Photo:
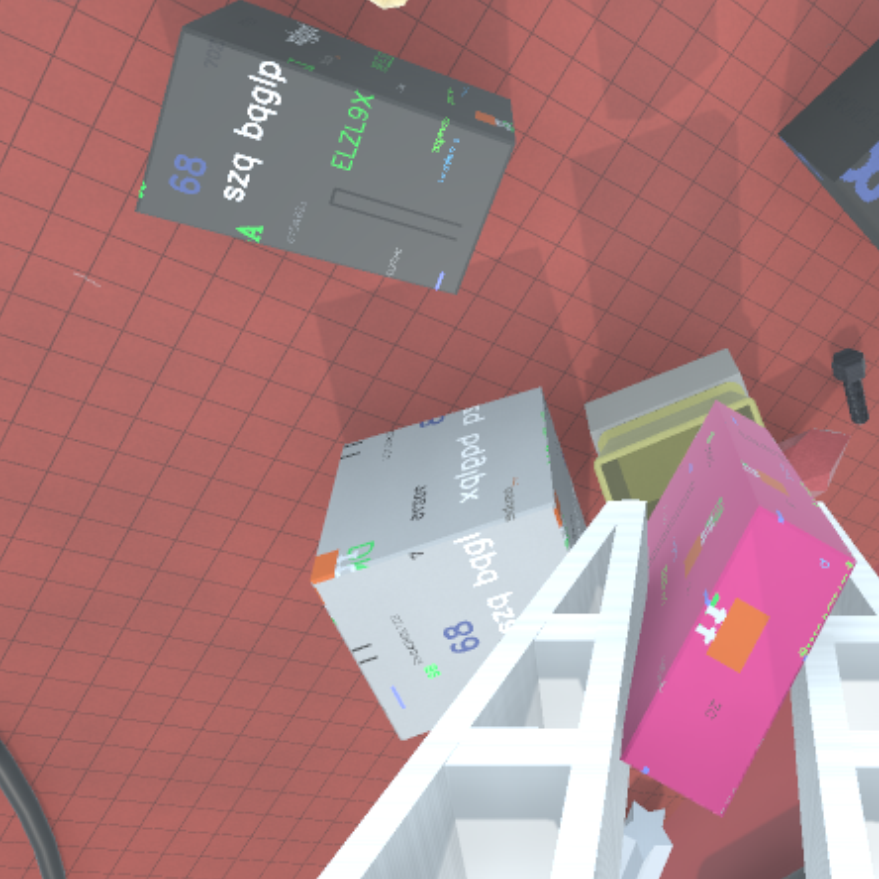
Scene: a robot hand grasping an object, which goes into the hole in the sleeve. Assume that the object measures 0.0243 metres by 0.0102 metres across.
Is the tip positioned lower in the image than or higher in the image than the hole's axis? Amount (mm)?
Higher, 0.3 mm
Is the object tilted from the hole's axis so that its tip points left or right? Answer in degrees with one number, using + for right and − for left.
1
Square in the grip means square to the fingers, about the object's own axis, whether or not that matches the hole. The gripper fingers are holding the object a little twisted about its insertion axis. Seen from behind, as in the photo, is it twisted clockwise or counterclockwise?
Clockwise
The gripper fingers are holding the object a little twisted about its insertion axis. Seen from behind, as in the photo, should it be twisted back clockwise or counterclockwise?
Counterclockwise
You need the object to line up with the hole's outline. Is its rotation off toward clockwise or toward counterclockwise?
It's off toward counterclockwise.
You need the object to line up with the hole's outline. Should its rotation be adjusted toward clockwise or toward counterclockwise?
It should be adjusted toward clockwise.
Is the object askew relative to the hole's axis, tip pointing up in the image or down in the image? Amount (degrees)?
Up, 6°
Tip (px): x=706, y=477
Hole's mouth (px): x=690, y=473
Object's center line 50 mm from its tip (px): x=728, y=594
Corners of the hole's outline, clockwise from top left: x=600, y=464, x=749, y=404, x=778, y=481, x=628, y=545
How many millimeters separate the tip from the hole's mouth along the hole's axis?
Unclear from nearly end-on: probably 0 to 11 mm. A side view would help.
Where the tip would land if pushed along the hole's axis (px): x=703, y=471
